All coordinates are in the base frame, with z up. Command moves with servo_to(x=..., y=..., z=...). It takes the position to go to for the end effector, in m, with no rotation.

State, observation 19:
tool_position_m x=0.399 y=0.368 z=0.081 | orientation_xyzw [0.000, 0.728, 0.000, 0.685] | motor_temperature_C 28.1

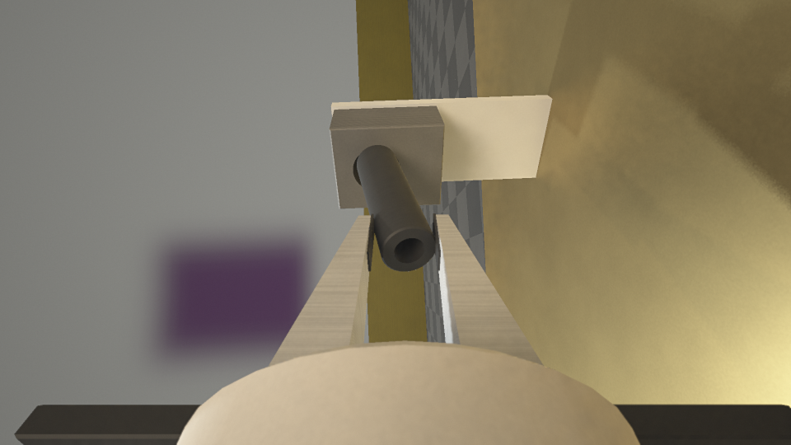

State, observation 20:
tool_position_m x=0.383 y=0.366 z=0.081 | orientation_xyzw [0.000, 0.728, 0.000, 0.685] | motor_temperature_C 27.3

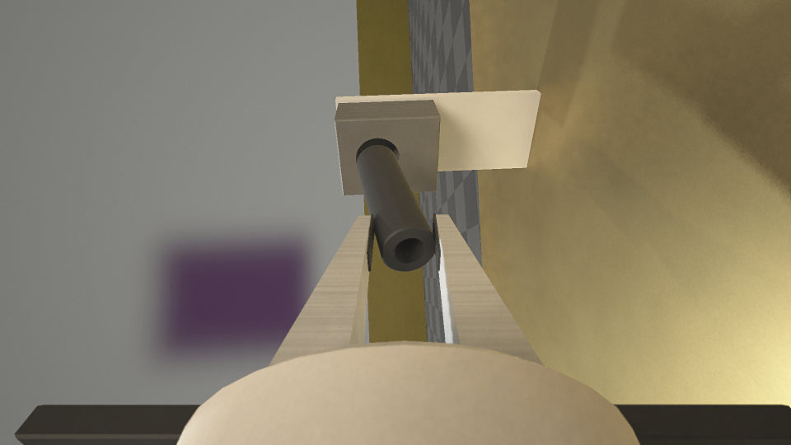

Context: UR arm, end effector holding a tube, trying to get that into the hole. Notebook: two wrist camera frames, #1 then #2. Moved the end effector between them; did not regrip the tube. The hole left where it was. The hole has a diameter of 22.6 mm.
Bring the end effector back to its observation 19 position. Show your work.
Now at x=0.383 y=0.366 z=0.081
Move by x=0.016 y=0.002 z=0.000
x: 0.383 + 0.016 = 0.399
y: 0.366 + 0.002 = 0.368
z: 0.081 + 0.000 = 0.081
=> servo_to(x=0.399, y=0.368, z=0.081)
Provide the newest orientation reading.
[0.000, 0.728, 0.000, 0.685]
